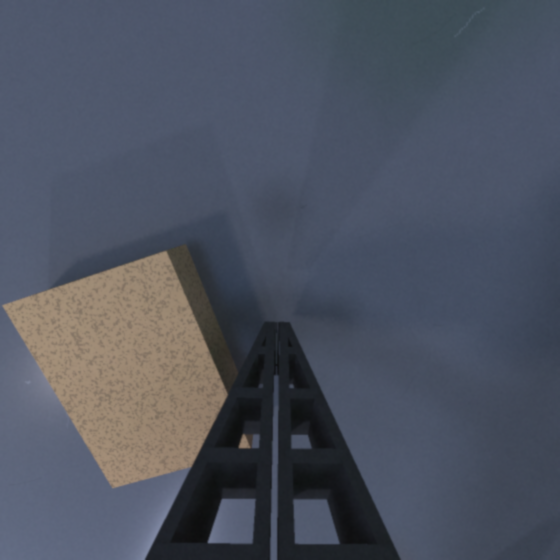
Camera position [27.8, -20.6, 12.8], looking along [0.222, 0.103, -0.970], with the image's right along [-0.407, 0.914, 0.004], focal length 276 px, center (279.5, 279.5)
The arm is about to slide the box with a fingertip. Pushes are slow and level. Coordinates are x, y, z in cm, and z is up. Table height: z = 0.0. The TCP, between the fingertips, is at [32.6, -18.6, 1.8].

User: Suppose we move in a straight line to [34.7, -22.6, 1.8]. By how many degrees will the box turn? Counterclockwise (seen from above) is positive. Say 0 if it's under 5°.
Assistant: 7
